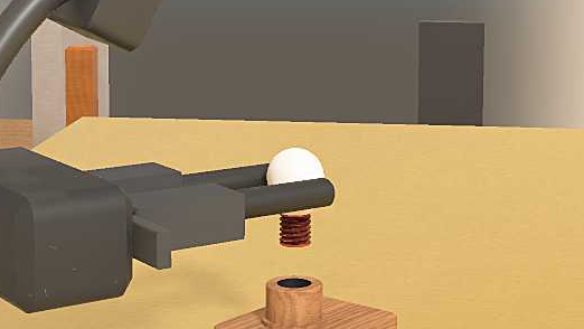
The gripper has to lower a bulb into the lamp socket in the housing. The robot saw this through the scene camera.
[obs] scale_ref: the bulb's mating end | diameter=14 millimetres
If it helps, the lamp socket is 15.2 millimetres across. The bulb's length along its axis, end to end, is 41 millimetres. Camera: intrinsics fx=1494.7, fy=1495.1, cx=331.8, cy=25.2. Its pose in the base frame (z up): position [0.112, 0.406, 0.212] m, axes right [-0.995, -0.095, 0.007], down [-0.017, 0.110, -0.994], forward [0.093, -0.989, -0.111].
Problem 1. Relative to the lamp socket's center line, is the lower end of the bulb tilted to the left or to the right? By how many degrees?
0°

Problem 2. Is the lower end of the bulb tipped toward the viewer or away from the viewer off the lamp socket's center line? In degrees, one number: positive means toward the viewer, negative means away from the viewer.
0

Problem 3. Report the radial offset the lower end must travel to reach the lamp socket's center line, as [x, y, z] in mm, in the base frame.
[0.4, -0.4, 0.0]

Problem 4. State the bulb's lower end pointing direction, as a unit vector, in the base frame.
[0.00, 0.00, -1.00]

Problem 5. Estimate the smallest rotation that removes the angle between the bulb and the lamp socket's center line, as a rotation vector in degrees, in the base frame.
[0, 0, 0]

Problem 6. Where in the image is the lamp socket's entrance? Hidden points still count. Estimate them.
[294, 283]

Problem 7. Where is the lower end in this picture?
[295, 243]

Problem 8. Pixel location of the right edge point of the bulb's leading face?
[310, 243]

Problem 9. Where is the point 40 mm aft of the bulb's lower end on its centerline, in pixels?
[295, 152]

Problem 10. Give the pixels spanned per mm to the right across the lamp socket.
2.3

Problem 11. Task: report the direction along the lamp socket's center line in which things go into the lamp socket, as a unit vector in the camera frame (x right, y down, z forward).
[-0.01, 0.99, 0.11]

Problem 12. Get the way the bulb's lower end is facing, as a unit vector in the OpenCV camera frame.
[-0.01, 0.99, 0.11]

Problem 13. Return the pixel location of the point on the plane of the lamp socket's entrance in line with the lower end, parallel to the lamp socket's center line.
[294, 283]

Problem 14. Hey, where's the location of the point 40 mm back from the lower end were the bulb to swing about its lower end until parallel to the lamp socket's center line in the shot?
[295, 152]
